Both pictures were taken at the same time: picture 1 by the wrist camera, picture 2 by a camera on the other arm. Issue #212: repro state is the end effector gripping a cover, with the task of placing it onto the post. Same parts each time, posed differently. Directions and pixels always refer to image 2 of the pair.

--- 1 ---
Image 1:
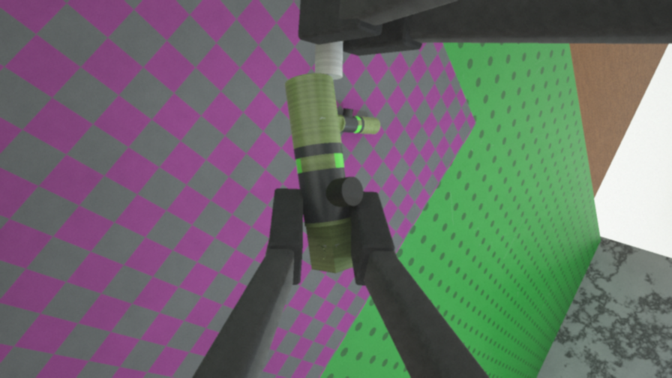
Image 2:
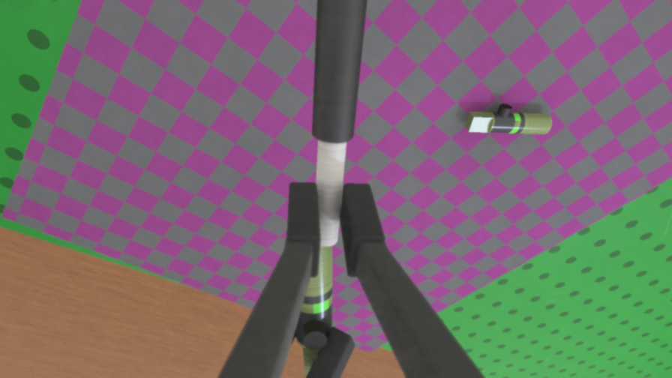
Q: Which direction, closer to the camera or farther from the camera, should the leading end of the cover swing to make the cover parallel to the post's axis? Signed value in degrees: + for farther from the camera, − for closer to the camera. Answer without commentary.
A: -9

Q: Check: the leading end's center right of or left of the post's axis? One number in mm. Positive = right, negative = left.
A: -4.6

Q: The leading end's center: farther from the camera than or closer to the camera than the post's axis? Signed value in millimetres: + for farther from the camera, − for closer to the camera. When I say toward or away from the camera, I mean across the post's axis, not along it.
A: 3.0
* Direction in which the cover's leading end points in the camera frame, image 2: [-0.01, -0.94, -0.33]
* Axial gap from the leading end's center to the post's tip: 1.3 mm

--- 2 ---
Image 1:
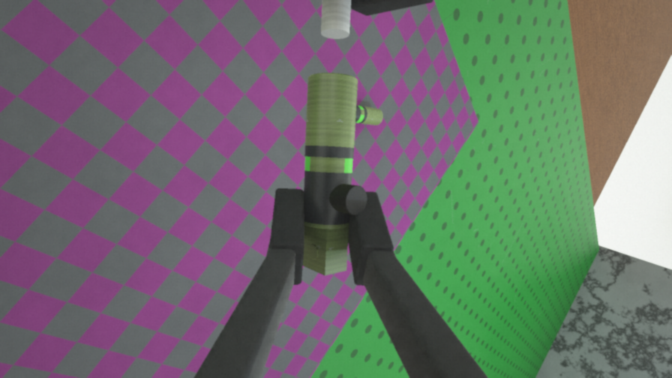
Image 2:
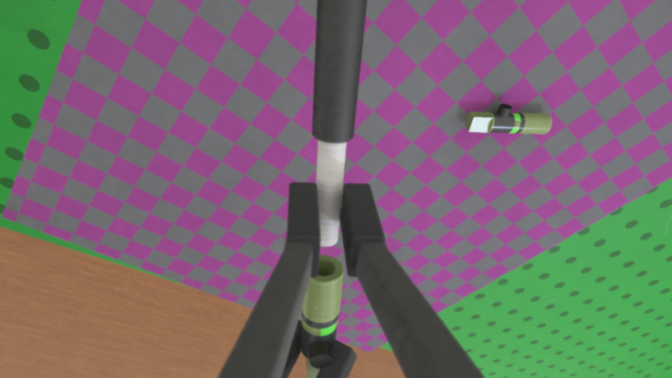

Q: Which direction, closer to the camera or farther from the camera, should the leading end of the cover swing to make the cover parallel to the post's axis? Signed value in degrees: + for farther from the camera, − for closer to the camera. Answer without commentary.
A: 0

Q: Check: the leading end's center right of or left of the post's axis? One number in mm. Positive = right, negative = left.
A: 0.0

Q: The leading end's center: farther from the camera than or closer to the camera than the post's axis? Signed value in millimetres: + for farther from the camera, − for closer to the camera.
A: 0.0
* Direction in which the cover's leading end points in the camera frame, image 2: [0.07, -0.88, -0.48]
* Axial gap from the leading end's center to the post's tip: 11.6 mm

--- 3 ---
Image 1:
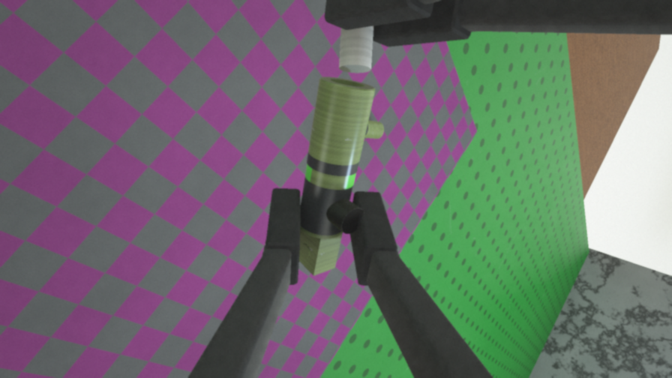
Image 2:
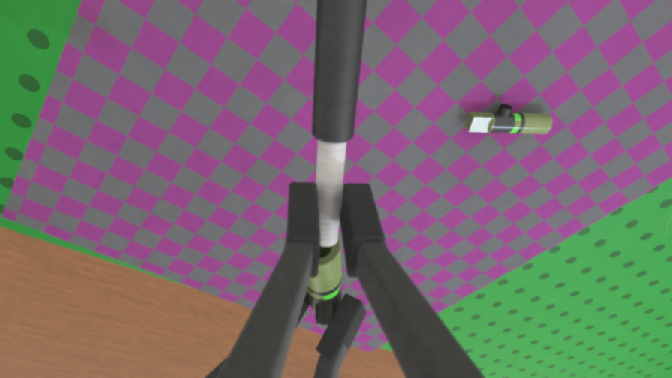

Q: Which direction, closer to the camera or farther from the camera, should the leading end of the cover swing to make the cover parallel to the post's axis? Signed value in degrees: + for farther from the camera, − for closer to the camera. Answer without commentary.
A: 20

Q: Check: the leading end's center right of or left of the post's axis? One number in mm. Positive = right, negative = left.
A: -1.8

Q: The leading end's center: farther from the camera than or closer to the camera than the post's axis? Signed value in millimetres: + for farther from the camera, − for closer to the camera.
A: 0.3
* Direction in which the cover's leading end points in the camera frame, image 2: [-0.04, -0.66, -0.75]
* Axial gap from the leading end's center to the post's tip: 3.5 mm
